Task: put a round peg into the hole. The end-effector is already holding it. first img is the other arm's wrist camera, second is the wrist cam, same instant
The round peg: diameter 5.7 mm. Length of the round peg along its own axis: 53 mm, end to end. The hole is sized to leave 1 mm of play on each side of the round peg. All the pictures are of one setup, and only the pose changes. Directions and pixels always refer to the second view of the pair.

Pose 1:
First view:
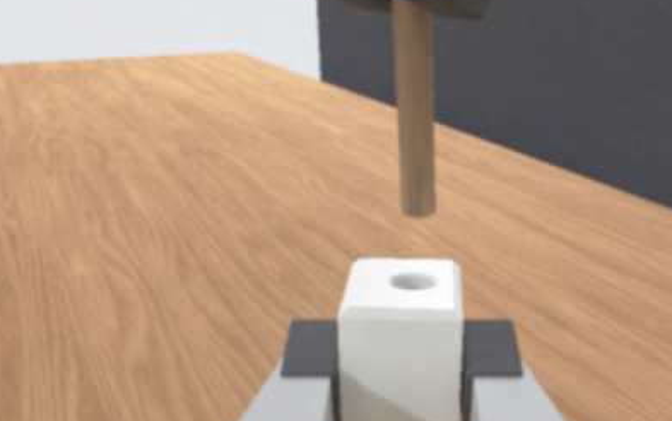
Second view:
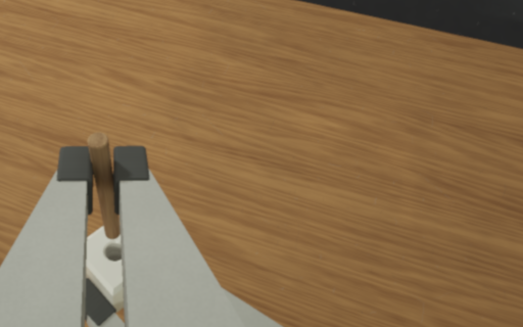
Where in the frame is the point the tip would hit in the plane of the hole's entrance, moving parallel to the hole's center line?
(113, 247)

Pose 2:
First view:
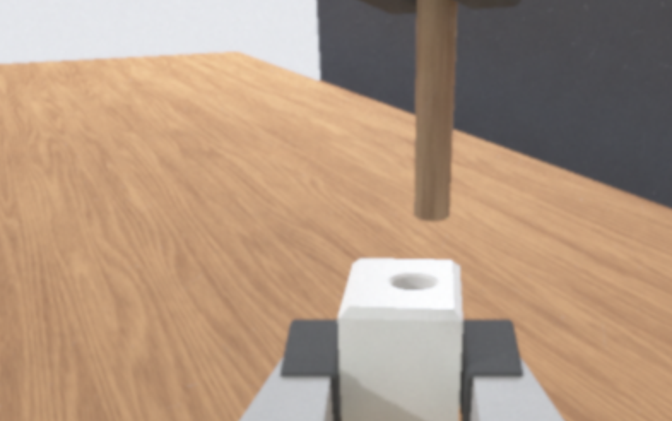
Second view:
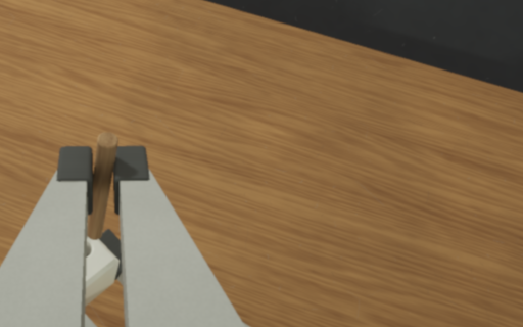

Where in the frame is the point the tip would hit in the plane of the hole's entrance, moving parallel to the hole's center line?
(92, 248)

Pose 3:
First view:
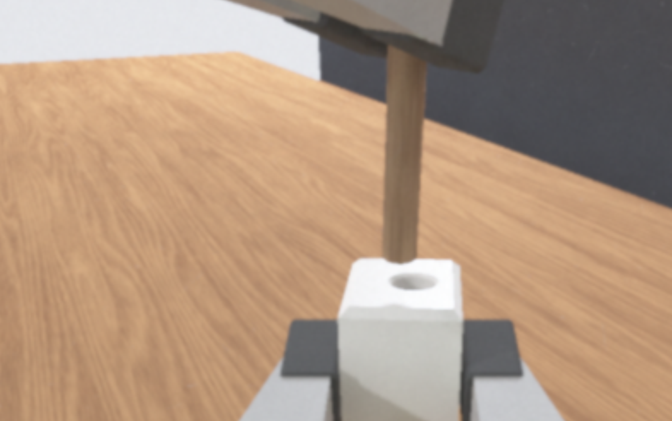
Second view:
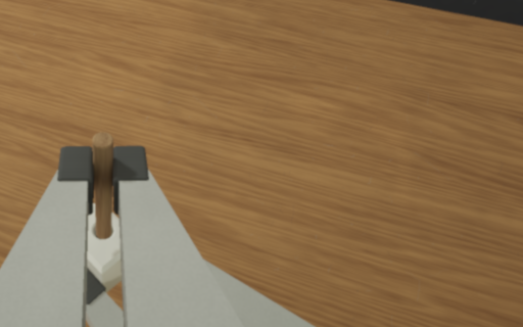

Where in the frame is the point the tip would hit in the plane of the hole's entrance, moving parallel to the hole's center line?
(104, 239)
